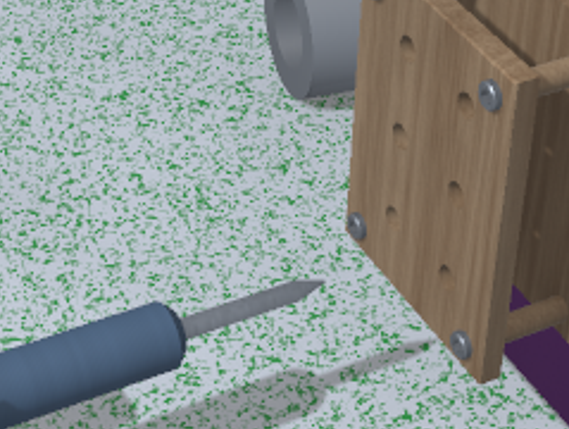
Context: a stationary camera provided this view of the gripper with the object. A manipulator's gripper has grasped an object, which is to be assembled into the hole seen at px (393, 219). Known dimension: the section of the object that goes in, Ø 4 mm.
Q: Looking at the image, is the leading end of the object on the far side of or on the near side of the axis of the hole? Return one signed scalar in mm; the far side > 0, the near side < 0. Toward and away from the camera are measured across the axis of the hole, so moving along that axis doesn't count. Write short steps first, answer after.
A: Tip at (324, 281), hole at (393, 219)
Gap along the axis ≈ 14.1 mm
Pushed straight in, it lands at (390, 259)
Its miss has a component of 14.9 px to the far side
Scale that way ≈ 2.34 px/mm
Offset = 14.9 / 2.34 = 6.4 mm
So: +6.4

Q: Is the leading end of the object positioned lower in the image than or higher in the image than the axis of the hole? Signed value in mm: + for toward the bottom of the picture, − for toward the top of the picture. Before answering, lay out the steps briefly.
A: Tip at (324, 281), hole at (393, 219)
Gap along the axis ≈ 14.1 mm
Pushed straight in, it lands at (390, 259)
Its miss has a component of 37.2 px toward the bottom of the picture
Scale that way ≈ 5.43 px/mm
Offset = 37.2 / 5.43 = 6.9 mm
So: +6.9

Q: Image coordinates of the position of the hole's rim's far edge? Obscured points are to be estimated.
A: (387, 221)

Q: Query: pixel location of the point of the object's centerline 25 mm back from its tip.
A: (201, 323)

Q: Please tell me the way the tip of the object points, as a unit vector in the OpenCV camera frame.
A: [0.84, -0.24, 0.49]

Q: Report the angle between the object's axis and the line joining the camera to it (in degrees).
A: 66

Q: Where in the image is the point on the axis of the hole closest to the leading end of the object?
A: (326, 240)

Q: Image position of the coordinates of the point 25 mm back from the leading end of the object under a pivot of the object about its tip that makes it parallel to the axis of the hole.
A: (200, 322)

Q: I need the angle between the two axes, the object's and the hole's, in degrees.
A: 1
